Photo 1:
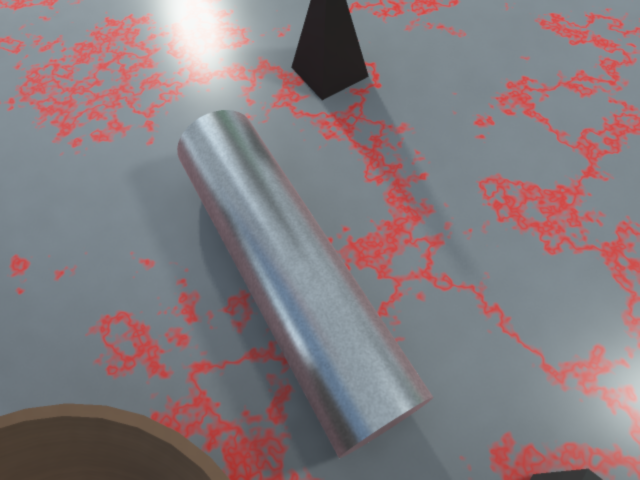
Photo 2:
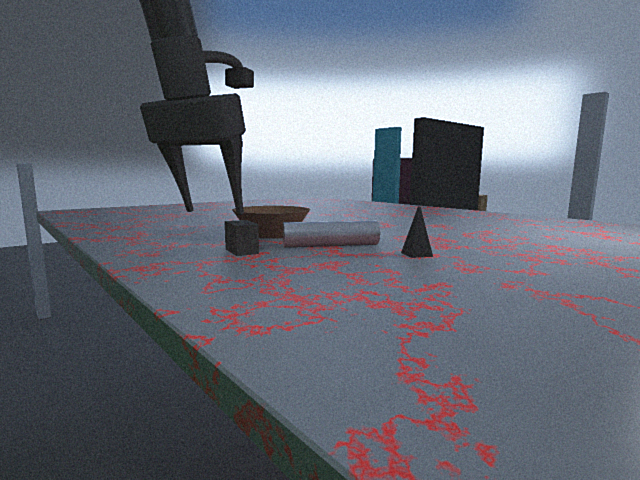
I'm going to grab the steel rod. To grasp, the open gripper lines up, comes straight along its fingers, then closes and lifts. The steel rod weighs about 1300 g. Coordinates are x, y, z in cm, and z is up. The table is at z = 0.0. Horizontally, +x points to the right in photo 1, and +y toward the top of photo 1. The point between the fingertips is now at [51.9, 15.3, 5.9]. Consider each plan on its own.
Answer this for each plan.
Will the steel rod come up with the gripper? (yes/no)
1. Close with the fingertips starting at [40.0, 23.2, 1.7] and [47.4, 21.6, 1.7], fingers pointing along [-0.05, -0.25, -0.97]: no
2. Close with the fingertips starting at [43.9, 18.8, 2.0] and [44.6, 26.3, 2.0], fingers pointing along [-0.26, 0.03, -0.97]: no
